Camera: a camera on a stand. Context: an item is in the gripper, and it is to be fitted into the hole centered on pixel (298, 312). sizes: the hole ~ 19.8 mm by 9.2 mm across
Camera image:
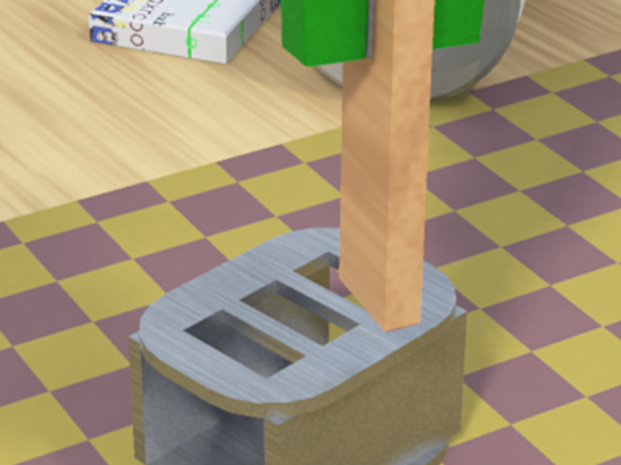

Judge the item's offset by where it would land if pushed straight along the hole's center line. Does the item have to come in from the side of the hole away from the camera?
No
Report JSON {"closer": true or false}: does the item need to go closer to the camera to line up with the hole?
{"closer": false}
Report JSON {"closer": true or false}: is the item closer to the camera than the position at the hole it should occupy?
{"closer": true}
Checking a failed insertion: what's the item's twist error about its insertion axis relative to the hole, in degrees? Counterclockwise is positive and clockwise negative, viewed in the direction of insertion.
-22°
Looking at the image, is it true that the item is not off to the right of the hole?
No
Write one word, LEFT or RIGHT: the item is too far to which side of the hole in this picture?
RIGHT
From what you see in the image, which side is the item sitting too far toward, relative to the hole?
The right
